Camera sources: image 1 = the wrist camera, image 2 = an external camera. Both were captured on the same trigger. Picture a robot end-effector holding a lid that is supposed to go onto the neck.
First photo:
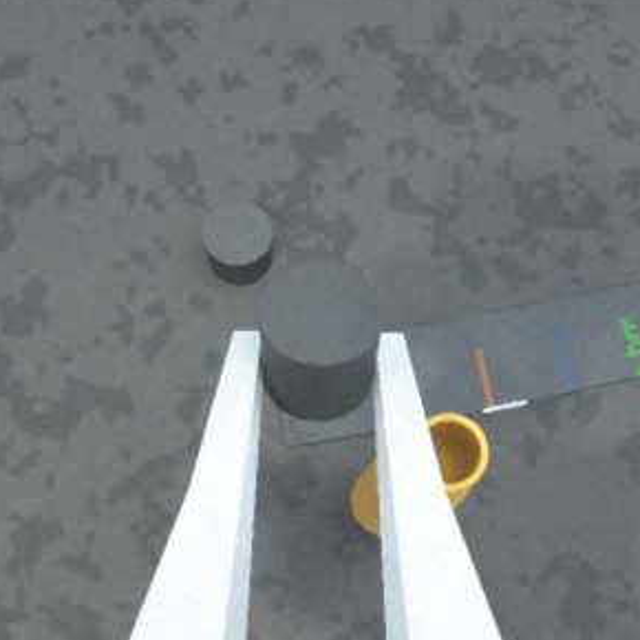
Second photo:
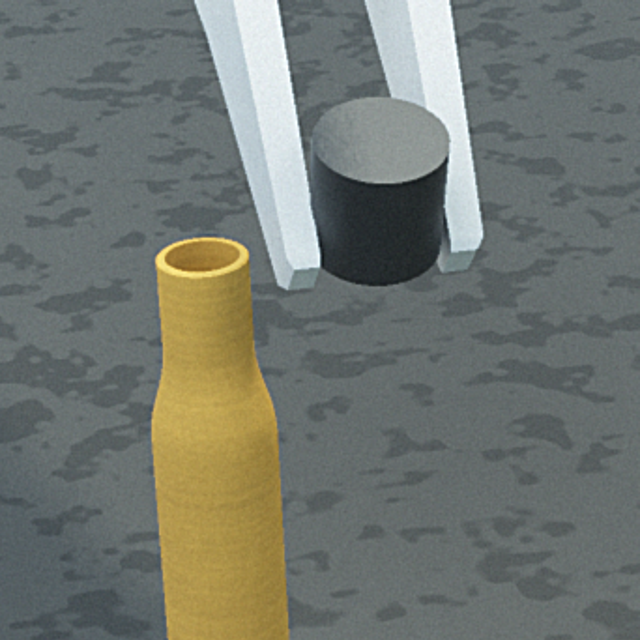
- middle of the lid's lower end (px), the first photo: [317, 372]
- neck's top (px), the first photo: [449, 452]
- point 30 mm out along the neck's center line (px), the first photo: [486, 422]
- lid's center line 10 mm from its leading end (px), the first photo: [319, 340]
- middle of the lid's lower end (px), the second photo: [374, 243]
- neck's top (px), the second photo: [202, 256]
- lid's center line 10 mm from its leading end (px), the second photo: [377, 186]
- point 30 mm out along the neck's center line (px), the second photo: [188, 54]
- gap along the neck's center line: 3.9 mm
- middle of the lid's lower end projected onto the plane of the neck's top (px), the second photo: [374, 269]
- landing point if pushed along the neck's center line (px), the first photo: [316, 377]
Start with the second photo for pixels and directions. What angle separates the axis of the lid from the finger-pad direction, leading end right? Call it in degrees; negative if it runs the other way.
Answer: +2
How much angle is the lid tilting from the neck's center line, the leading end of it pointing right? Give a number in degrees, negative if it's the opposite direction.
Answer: -4
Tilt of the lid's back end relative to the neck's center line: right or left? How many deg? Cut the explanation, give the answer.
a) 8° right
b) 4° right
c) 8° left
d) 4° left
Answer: b
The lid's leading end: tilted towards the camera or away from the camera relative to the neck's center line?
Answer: away
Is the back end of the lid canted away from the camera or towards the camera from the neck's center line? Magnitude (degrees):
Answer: 17° towards
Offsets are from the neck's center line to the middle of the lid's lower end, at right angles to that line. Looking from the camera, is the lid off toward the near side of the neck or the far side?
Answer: Near side
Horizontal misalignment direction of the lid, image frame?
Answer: right
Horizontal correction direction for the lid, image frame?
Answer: left
